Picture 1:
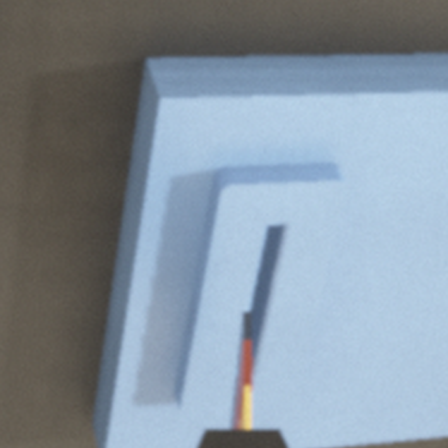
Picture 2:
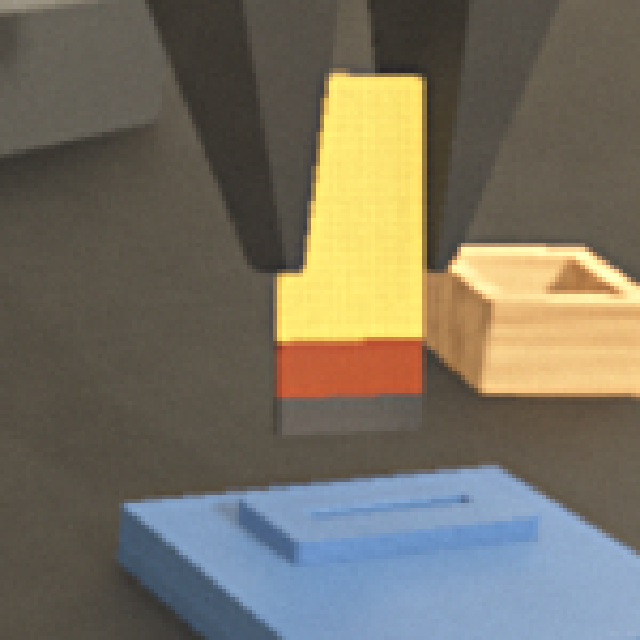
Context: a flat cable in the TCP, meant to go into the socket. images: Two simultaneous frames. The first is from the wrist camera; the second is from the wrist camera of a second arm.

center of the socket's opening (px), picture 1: (260, 303)
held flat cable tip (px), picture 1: (238, 387)
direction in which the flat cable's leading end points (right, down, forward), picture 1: [-0.02, -0.50, 0.87]
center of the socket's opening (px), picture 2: (390, 505)
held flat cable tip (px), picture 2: (349, 431)
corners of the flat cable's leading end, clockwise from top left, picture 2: (275, 434), (417, 427), (422, 428), (280, 435)
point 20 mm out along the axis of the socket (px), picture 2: (411, 328)
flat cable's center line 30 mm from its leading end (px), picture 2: (351, 152)
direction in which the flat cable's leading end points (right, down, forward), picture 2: [-0.01, 1.00, -0.05]
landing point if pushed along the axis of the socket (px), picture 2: (342, 495)
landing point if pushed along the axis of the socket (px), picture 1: (220, 333)

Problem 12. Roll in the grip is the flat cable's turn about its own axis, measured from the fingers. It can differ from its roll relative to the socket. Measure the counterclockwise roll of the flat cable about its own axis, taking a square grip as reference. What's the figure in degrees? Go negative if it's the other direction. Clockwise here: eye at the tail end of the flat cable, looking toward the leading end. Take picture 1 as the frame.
-5

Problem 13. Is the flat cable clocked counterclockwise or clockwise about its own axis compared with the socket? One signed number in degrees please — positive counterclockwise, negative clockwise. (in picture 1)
4

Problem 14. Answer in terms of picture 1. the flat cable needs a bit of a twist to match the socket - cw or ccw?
cw

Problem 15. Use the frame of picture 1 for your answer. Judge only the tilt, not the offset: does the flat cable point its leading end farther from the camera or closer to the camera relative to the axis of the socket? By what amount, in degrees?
farther, 8 degrees

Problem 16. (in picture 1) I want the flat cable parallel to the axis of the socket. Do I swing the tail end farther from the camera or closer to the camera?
farther

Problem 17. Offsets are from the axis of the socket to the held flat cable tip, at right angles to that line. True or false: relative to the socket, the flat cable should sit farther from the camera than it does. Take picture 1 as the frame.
False

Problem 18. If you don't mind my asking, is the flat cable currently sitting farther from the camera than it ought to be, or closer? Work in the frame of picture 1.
farther

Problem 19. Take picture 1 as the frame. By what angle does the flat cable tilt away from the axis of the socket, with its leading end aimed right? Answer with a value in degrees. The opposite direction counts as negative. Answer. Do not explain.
12

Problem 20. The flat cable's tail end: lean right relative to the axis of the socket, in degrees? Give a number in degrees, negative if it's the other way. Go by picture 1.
-12
